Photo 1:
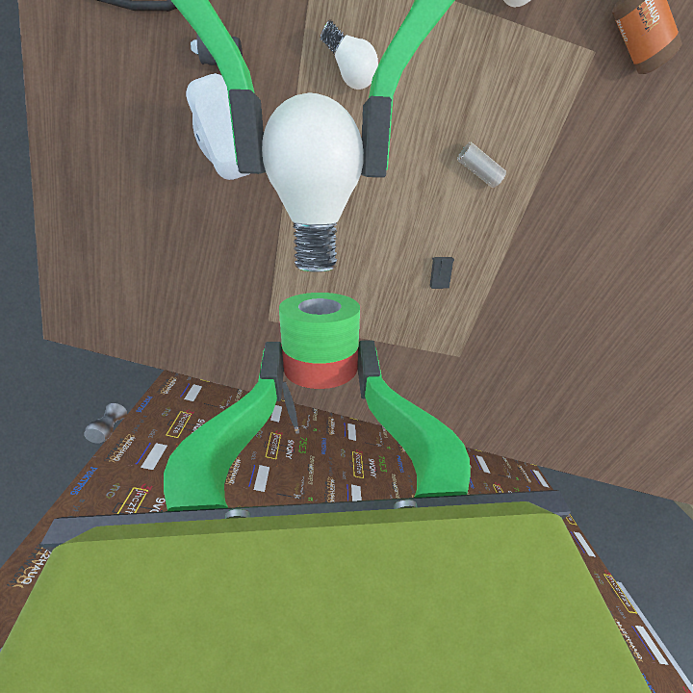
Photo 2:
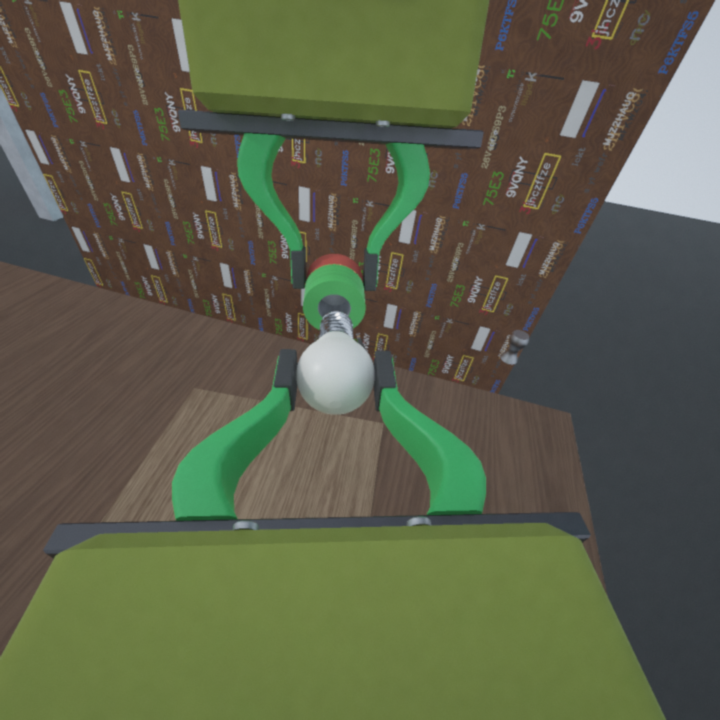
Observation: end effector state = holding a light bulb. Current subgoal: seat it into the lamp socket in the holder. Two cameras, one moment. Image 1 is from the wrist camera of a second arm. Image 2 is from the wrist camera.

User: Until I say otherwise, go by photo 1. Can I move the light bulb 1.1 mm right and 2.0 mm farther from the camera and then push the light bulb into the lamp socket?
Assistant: Yes. It's already straight, so go ahead.
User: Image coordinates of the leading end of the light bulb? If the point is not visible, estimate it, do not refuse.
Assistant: (316, 266)
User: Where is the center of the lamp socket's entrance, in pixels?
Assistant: (319, 306)
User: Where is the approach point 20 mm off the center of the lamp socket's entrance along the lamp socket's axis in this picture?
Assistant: (318, 248)
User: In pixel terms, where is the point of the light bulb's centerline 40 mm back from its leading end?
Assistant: (312, 116)
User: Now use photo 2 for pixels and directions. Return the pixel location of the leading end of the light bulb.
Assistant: (336, 324)
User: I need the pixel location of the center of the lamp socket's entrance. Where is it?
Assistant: (334, 308)
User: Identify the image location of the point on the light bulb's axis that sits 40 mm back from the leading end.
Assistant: (335, 394)
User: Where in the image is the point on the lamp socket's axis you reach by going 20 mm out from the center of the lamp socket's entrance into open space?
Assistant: (333, 335)
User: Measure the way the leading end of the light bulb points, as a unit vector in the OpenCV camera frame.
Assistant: [-0.05, -0.69, 0.72]
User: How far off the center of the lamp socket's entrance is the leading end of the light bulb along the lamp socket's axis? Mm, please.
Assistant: 14.6 mm
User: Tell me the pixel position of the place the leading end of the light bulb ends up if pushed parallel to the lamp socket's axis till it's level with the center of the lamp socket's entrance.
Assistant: (336, 305)
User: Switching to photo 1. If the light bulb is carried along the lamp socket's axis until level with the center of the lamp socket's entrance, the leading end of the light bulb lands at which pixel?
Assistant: (316, 308)
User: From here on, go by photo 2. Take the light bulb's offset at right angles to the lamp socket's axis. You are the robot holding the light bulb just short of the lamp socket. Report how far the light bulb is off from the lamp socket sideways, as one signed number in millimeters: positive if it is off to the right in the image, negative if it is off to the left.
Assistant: +1.0 mm
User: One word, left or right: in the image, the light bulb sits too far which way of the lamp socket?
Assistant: right
